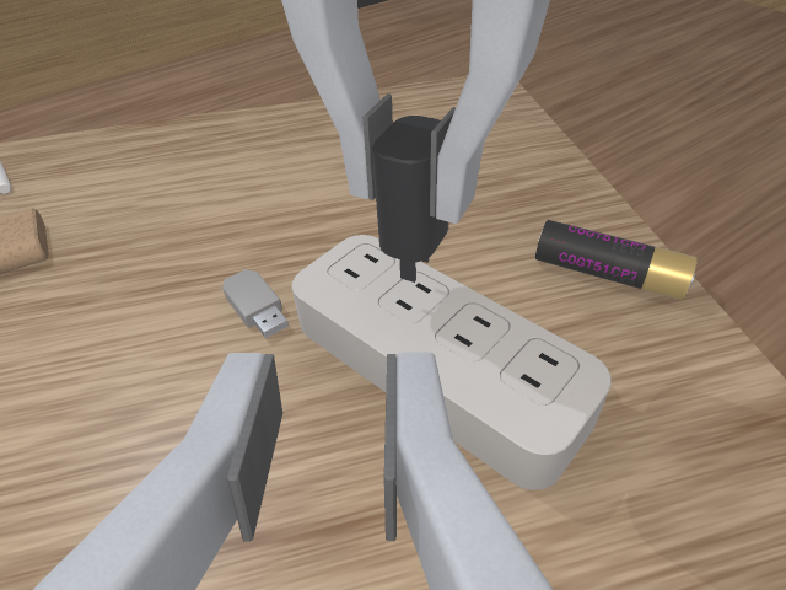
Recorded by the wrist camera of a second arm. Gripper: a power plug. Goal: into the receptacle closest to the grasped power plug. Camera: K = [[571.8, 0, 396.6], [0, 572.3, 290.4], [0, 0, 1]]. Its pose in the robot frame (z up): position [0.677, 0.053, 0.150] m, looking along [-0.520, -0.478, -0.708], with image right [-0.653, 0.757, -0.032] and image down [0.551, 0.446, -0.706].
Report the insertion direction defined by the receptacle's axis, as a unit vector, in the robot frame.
[0.00, 0.00, -1.00]
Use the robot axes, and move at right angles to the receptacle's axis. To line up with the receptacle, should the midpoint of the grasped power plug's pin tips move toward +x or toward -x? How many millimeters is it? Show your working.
Move to the right ≈ -0.6 mm, along [-0.64, 0.76, 0.00]
Move further from the camera ≈ -1.7 mm, along [-0.76, -0.64, 0.00]
x: -0.6 × -0.64 + -1.7 × -0.76 = 1.7 mm
Final answer: +x, 1.7 mm
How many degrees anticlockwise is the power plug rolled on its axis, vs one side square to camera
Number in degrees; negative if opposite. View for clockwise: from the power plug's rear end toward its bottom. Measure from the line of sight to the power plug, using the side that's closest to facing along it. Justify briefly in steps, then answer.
Across its bottom, its midline runs from (408, 267) to (422, 272)
Square to the camera, that would run from (407, 270) to (422, 269)
So it's rolled about 26° clockwise
Final answer: -26
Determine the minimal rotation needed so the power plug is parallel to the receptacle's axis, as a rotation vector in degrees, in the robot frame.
[0, 0, 0]
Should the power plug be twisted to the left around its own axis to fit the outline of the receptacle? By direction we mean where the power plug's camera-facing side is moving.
yes
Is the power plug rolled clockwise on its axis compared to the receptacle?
no
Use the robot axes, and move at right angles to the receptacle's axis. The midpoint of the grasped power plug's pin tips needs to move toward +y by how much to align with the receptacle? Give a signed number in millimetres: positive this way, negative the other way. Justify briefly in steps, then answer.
Move to the right ≈ -0.6 mm, along [-0.64, 0.76, 0.00]
Move further from the camera ≈ -1.7 mm, along [-0.76, -0.64, 0.00]
y: -0.6 × 0.76 + -1.7 × -0.64 = 0.6 mm
Final answer: 0.6
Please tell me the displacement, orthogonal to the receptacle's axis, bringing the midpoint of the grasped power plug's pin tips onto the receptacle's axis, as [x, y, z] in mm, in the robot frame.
[1.7, 0.6, 0.0]
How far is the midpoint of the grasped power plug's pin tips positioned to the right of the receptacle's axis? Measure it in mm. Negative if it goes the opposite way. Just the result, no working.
0.6
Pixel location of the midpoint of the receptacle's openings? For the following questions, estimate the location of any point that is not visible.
(413, 296)
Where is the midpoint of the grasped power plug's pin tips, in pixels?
(415, 270)
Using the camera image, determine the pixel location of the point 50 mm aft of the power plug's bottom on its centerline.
(413, 164)
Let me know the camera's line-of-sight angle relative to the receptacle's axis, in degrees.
44°
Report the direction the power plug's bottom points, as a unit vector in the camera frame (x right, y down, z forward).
[0.04, 0.70, 0.71]
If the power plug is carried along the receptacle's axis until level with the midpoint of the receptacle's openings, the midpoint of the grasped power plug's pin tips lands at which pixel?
(415, 293)
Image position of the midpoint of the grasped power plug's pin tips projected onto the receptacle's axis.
(413, 272)
